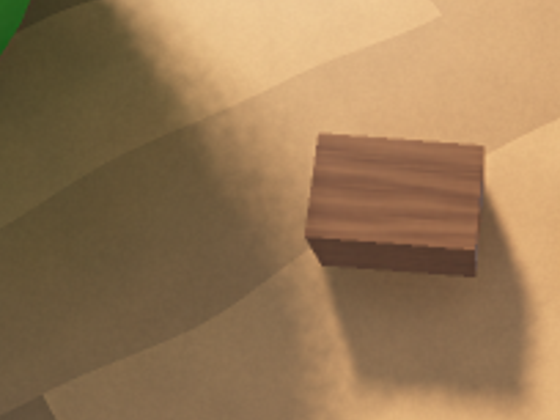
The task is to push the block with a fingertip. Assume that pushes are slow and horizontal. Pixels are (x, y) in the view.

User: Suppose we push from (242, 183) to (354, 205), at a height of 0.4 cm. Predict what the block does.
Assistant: It slides along with almost no turn.
